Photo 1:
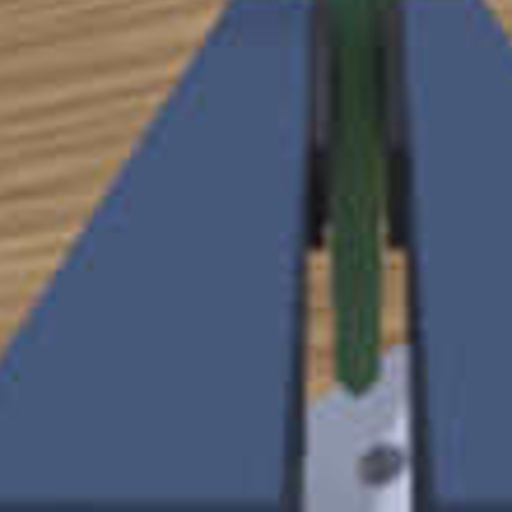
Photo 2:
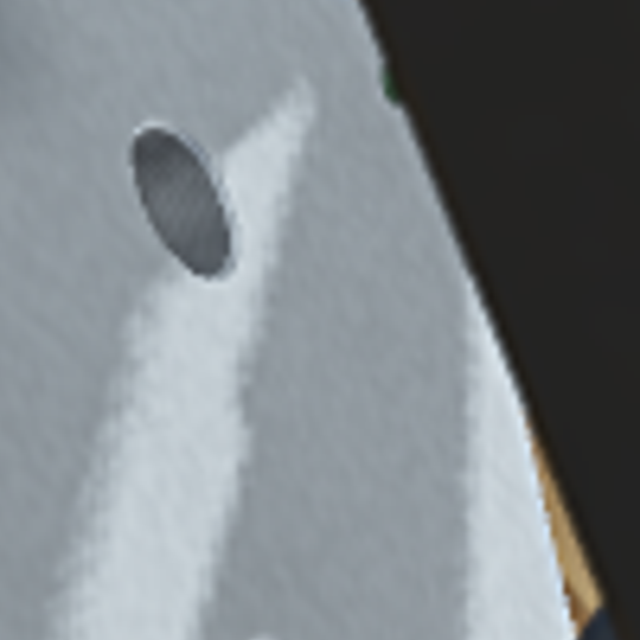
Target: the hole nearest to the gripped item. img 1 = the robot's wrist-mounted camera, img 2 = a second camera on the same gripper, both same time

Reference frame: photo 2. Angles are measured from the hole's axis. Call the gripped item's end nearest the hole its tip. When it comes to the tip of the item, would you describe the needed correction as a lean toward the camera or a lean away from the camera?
Away
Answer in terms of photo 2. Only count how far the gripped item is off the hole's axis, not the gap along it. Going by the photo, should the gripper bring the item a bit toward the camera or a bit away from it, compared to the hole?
A bit toward the camera, 1 mm.
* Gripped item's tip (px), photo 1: (357, 392)
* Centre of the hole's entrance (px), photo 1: (379, 464)
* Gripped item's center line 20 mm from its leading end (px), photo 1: (357, 201)
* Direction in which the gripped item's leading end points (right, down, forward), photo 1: [0.00, 0.83, 0.56]
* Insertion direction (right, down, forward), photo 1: [0.27, 0.83, 0.48]
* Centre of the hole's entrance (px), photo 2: (186, 199)
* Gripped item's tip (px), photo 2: (389, 82)
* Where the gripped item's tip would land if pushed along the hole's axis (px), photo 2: (194, 173)
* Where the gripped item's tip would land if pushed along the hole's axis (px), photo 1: (379, 453)
